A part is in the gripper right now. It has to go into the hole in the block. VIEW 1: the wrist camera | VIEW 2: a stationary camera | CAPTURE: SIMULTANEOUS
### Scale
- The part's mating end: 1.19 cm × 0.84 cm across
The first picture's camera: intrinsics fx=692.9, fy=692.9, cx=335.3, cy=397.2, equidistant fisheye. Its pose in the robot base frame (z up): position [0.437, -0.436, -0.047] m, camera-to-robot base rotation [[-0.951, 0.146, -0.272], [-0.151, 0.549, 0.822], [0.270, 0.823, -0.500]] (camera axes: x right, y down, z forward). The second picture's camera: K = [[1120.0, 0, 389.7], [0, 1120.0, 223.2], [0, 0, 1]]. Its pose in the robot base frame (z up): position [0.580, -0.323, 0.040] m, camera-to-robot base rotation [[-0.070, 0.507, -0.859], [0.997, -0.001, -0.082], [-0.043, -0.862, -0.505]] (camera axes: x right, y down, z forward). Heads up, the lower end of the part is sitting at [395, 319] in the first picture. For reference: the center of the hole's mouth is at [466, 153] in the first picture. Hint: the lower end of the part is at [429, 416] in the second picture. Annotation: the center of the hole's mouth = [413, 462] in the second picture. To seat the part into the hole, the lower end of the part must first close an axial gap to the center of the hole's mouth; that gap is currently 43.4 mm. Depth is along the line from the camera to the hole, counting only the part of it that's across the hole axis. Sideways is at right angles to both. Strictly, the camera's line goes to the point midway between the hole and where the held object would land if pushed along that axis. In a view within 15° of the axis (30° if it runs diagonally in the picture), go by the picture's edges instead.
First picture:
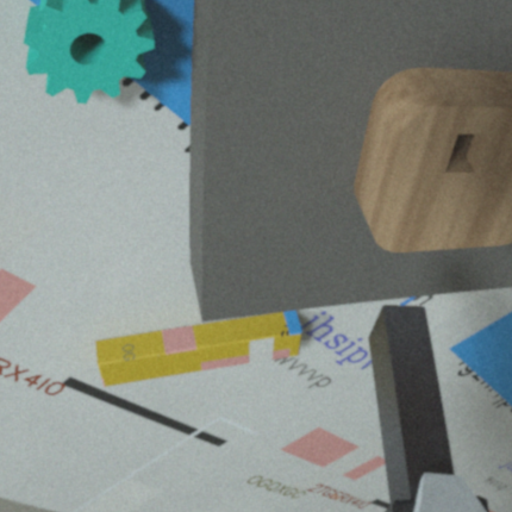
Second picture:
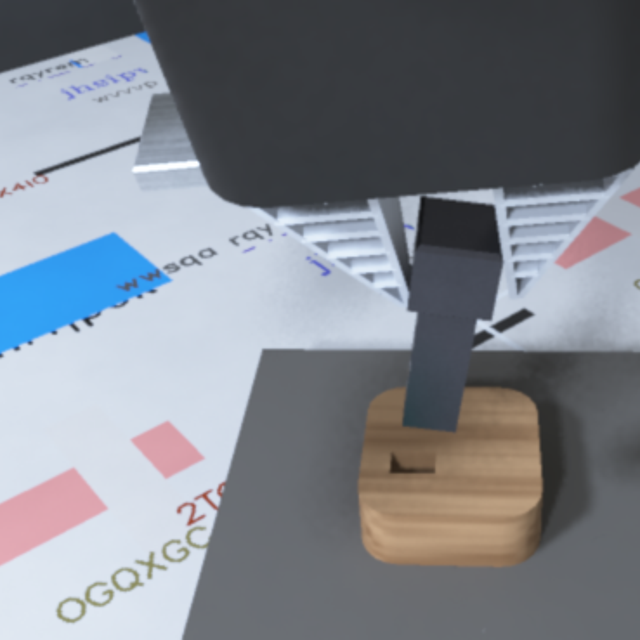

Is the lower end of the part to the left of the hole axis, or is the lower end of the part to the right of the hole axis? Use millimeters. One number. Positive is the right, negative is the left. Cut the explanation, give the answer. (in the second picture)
4.4
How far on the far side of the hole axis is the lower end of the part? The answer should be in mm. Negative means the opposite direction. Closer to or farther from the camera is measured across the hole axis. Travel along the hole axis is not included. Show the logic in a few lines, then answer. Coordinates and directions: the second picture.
The second picture: leading end at [429, 416], hole at [413, 462]
The first picture: leading end at [395, 319], hole at [466, 153]
Let g be the gap along the axis, d the offset away from the second picture's camera, and s the offset to the right in the second picture
s ≈ 4.4 mm
In the second picture it looks 9.8 mm out along the axis: 0.74 g + 0.67 d - 0.01 s = 9.8
In the first picture it looks -29.0 mm across the axis (right is positive): 0.8 d - 0.6 s = -29.0
Solving: g = 43.1 mm, d = -32.9 mm
So: -32.9
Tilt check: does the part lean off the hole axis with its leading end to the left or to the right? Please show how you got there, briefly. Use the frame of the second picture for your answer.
Leading end at [429, 416]
50 mm back along its center line: [457, 248]
If it were straight, that would be at [423, 223]
The difference has a component of 32.2 px to the right
At about 5.06 px/mm, that's 32.2 / 5.06 = 6.4 mm
Its tail end leans asin(6.4 / 50) = 7° that way, so its leading end points to the left
So: left
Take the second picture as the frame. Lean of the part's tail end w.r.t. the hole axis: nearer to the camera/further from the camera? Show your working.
Leading end at [429, 416]
50 mm back along its center line: [457, 248]
If it were straight, that would be at [423, 223]
The difference has a component of 21.3 px nearer to the camera
At about 2.61 px/mm, that's 21.3 / 2.61 = 8.2 mm
Its tail end leans asin(8.2 / 50) = 9° that way, so its leading end points further from the camera
So: nearer
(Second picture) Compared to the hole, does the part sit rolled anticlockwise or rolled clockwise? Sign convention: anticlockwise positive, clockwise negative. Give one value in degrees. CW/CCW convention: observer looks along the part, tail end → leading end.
0
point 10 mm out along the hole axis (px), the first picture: [483, 179]
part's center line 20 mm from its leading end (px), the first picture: [410, 412]
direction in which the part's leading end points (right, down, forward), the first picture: [-0.10, -0.90, 0.42]
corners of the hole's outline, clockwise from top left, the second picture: [391, 450], [436, 451], [435, 473], [389, 473]
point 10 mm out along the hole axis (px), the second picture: [411, 433]
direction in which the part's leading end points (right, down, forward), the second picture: [-0.09, 0.77, 0.64]
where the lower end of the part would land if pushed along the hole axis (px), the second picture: [434, 555]
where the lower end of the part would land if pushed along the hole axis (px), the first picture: [335, 179]
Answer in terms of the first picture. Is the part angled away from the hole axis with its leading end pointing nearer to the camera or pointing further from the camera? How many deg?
2 deg nearer
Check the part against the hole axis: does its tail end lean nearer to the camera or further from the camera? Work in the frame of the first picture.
further
